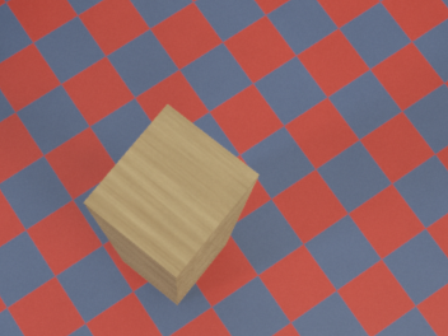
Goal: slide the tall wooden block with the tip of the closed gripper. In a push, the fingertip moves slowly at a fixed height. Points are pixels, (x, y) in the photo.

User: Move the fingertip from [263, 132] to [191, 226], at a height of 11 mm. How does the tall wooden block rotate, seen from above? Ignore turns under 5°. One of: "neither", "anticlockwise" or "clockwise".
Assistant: neither
